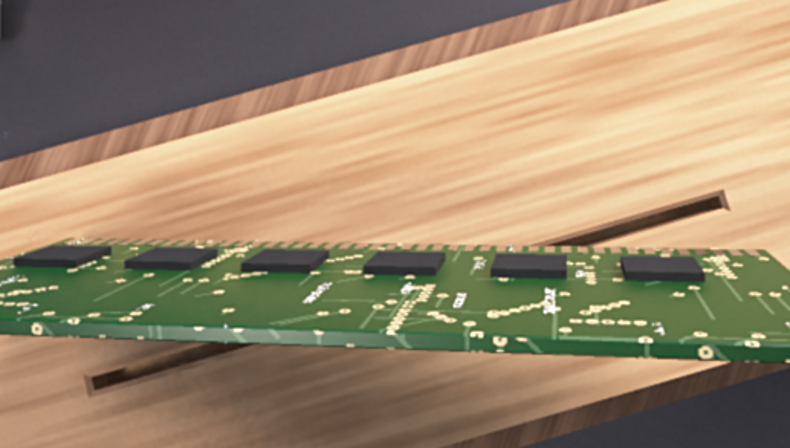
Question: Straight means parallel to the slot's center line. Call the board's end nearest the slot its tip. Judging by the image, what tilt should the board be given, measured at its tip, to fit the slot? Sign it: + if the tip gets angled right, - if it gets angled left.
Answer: -9°

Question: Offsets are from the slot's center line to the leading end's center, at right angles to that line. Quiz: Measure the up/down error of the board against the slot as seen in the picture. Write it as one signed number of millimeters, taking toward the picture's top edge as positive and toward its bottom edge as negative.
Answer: +6.2 mm

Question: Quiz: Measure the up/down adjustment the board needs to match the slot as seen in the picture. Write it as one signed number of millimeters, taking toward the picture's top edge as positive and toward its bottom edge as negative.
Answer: -6.2 mm

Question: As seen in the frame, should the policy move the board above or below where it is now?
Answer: Below

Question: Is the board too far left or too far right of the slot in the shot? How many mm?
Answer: Left, 1.7 mm

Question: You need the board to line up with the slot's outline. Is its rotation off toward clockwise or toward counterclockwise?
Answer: It's off toward clockwise.

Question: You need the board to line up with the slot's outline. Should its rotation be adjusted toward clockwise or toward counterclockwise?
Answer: It should be adjusted toward counterclockwise.

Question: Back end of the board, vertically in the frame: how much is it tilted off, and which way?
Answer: 10°, down
